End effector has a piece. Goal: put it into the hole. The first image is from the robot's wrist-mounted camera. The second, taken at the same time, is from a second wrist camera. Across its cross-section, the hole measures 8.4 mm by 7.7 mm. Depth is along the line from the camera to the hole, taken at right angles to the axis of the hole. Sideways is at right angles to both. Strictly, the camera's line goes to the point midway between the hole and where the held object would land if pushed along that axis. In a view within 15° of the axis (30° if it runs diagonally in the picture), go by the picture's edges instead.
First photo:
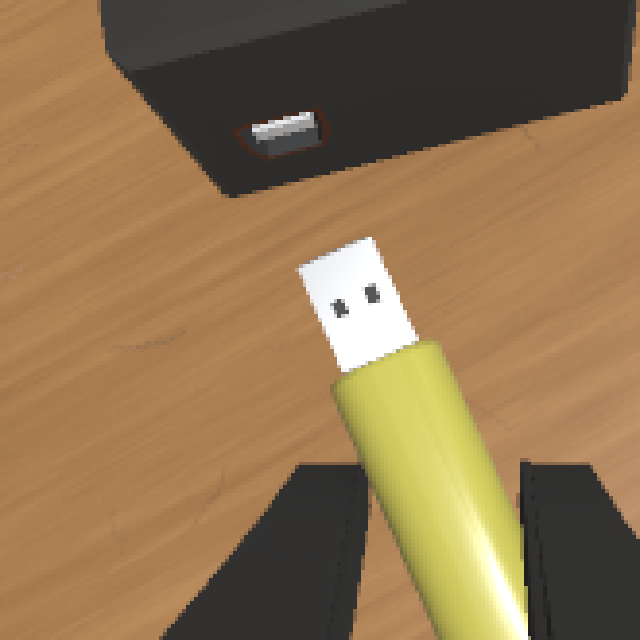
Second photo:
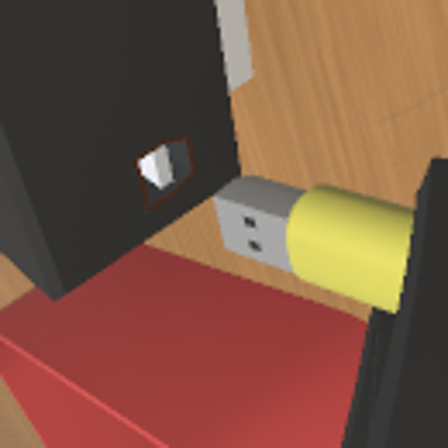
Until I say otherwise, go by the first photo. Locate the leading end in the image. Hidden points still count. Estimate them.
(336, 257)

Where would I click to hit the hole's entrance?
(285, 136)

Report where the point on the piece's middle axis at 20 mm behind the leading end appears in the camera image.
(414, 434)

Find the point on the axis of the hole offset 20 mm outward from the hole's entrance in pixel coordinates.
(320, 309)

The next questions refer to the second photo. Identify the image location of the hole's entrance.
(166, 169)

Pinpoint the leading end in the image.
(236, 207)

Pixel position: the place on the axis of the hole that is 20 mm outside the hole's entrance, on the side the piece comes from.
(265, 242)

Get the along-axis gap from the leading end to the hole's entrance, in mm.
14.8

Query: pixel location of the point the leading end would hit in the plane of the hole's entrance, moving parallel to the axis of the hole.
(164, 154)

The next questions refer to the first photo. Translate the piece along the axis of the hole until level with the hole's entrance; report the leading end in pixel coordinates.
(309, 130)

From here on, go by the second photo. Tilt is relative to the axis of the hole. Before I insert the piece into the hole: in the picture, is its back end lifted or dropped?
Lifted

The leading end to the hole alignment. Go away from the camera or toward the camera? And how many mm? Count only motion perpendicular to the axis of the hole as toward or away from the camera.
2.2 mm away

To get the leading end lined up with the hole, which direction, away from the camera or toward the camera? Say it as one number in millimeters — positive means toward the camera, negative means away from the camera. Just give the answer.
-2.2

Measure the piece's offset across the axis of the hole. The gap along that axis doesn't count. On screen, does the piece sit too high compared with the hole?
Yes

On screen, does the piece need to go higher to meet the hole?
No
